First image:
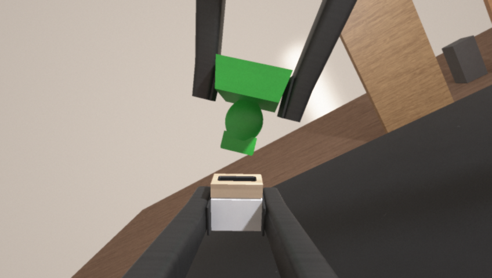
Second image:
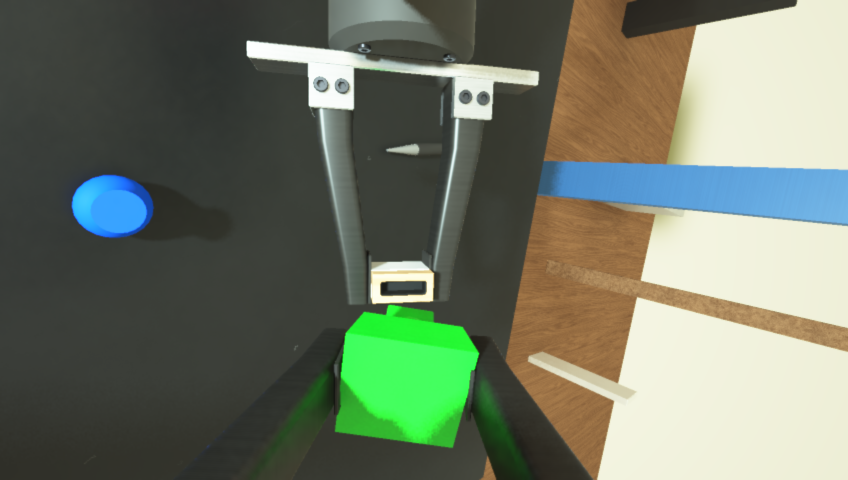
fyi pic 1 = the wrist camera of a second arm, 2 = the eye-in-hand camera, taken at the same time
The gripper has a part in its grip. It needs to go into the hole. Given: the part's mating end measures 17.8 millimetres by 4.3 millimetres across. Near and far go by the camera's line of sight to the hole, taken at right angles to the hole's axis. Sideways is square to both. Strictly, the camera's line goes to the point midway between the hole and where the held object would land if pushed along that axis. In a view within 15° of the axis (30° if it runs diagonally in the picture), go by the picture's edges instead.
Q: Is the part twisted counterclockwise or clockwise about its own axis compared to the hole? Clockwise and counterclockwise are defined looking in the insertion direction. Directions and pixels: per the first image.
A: Clockwise

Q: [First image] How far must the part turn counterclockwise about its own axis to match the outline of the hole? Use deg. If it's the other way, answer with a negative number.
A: +7

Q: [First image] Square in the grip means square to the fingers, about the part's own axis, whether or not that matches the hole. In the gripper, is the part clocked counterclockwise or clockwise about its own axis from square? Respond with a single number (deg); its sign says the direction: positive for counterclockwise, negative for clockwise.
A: -7

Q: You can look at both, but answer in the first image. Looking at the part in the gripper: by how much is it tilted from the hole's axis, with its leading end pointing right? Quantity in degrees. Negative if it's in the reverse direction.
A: -13

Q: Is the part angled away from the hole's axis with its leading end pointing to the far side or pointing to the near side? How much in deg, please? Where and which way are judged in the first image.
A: Near side, 14°

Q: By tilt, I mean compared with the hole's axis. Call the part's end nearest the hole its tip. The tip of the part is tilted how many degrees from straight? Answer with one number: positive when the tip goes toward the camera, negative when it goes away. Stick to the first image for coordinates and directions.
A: +14°

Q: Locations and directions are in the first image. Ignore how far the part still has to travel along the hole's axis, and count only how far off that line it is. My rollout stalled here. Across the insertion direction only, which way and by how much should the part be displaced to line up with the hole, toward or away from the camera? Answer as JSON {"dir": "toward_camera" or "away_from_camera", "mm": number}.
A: {"dir": "toward_camera", "mm": 6.5}

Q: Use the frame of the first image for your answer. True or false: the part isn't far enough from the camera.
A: False

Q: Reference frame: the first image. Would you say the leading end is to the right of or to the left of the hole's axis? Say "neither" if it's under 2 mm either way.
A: neither

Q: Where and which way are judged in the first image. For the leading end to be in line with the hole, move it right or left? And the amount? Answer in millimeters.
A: Right, 0.5 mm
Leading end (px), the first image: [236, 151]
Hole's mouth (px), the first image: [237, 178]
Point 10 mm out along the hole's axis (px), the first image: [237, 160]
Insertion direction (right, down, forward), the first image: [-0.02, 0.97, 0.24]
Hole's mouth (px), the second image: [403, 288]
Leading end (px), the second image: [410, 312]
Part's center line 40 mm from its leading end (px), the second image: [403, 387]
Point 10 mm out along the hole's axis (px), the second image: [407, 294]
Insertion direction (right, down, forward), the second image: [-0.21, -0.14, 0.97]
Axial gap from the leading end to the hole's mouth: 12.5 mm
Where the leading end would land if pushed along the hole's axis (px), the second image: [405, 303]
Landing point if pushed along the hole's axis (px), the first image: [236, 173]

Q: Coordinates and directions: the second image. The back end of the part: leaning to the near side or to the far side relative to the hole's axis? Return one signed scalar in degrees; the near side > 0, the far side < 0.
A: -6

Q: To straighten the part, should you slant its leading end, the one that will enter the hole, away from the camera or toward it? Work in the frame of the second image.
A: away
